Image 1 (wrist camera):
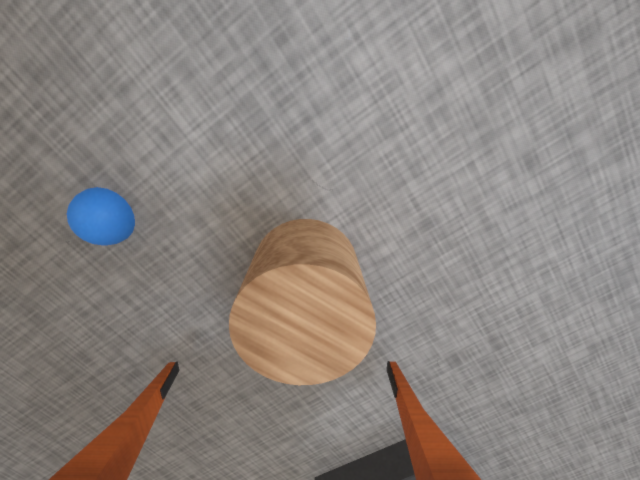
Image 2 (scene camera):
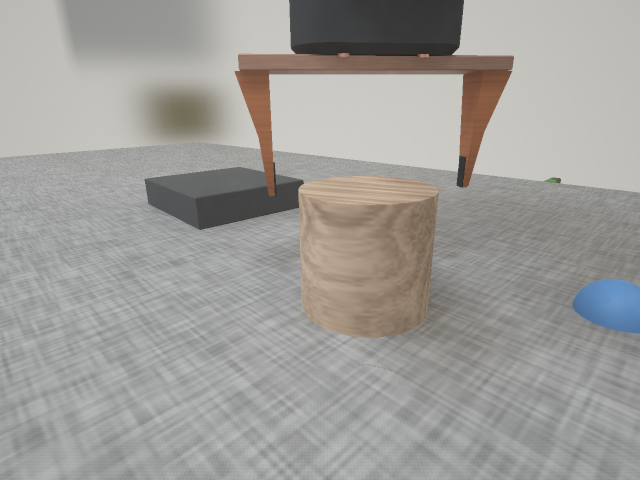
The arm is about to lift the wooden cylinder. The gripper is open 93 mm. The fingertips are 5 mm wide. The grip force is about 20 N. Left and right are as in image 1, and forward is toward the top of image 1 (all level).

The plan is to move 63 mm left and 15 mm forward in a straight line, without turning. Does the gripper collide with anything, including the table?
Yes
